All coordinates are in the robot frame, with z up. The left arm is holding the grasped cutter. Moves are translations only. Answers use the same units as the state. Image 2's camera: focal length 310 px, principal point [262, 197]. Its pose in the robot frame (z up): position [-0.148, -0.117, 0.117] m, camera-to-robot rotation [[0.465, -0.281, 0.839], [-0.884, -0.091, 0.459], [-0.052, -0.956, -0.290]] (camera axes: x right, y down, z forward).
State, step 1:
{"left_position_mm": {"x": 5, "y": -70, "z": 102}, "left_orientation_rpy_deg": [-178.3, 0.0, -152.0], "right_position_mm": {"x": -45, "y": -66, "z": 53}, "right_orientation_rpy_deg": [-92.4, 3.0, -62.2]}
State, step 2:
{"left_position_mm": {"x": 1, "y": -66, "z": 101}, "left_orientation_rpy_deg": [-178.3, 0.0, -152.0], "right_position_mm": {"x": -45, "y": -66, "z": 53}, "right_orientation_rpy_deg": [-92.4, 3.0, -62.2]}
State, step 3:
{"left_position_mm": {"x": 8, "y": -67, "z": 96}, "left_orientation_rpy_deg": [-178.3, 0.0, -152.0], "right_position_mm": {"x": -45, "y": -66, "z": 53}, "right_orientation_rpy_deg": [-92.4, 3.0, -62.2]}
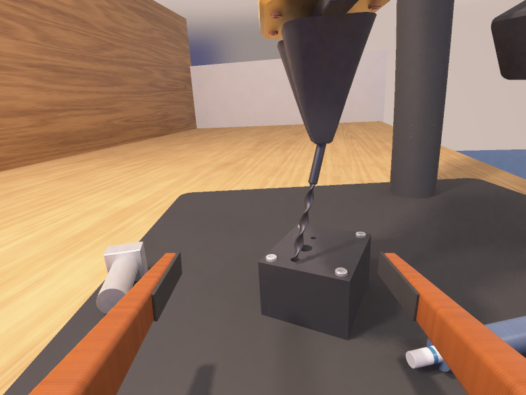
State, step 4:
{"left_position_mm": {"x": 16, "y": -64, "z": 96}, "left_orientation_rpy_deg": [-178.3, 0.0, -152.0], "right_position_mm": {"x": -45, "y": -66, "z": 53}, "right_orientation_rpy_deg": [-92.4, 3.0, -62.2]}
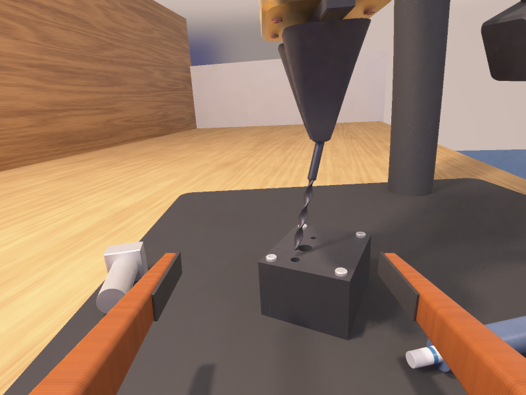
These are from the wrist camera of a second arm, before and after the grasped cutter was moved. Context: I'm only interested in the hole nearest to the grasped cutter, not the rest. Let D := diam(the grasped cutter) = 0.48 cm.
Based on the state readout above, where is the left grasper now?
{"x": 16, "y": -64, "z": 96}
